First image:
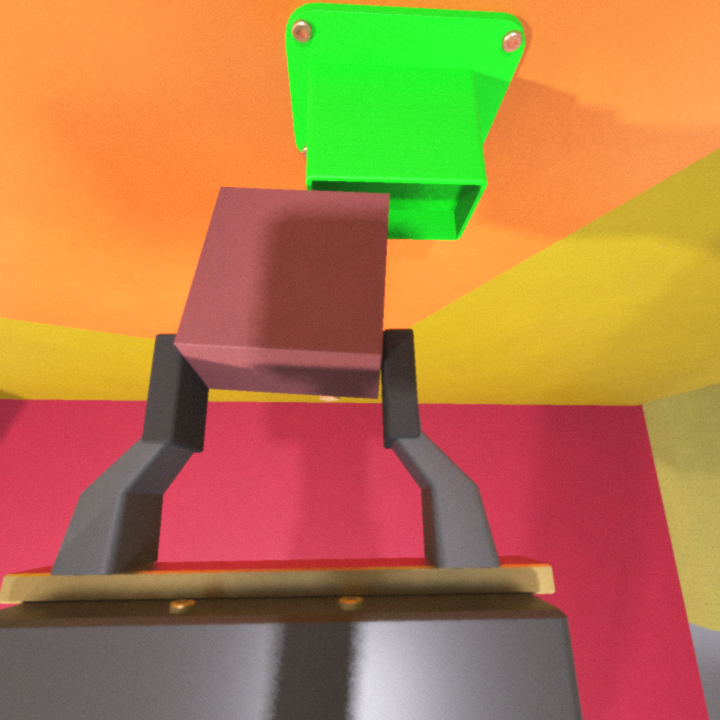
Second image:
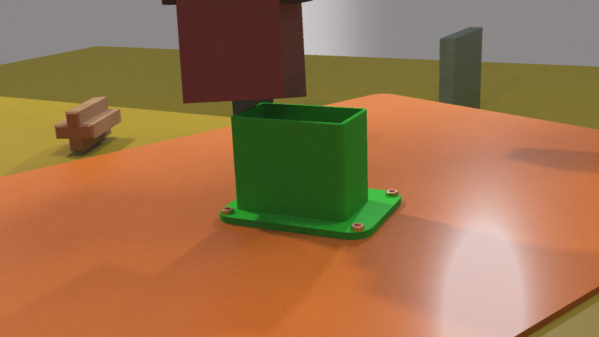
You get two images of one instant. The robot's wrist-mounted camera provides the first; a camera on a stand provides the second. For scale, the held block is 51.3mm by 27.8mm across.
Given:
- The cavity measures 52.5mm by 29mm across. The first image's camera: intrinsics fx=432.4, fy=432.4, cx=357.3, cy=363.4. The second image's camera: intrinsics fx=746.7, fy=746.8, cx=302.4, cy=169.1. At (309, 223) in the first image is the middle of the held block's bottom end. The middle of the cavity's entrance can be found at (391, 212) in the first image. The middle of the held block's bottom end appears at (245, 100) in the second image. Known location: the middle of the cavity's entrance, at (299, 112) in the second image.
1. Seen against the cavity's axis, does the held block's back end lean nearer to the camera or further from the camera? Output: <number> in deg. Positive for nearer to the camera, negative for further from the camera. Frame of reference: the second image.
-11
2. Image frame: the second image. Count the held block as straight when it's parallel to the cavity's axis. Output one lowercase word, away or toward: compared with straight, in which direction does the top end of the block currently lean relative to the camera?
away
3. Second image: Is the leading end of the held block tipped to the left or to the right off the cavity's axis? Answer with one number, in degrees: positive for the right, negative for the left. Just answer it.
0
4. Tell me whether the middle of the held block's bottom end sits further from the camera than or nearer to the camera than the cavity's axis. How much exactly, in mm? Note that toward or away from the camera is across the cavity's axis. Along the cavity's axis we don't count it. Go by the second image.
12 mm further
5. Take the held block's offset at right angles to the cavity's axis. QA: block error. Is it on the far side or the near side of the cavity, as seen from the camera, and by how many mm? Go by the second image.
Far side, 12 mm
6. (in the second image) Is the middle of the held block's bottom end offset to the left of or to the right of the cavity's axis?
left
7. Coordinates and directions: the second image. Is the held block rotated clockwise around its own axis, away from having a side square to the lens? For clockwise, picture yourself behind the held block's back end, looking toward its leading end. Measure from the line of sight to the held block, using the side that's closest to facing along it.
yes
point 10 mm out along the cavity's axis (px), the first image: (392, 238)
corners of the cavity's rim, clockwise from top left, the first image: (311, 180), (482, 184), (456, 238), (314, 235)
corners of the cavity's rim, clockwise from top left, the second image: (233, 116), (263, 103), (363, 108), (340, 123)
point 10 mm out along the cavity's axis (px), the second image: (298, 91)
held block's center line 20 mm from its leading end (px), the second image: (242, 57)
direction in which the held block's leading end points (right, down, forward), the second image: [0.06, 0.99, 0.11]
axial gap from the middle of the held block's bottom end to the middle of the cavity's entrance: 5 mm
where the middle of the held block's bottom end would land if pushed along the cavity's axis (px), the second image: (246, 109)
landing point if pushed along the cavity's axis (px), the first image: (309, 211)
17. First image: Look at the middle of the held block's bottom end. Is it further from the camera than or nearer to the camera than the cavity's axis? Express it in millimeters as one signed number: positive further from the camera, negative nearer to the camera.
-1
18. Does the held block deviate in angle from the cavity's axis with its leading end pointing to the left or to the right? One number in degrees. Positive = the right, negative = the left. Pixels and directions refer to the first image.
5
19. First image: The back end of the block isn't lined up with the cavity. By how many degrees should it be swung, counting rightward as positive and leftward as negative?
+5°
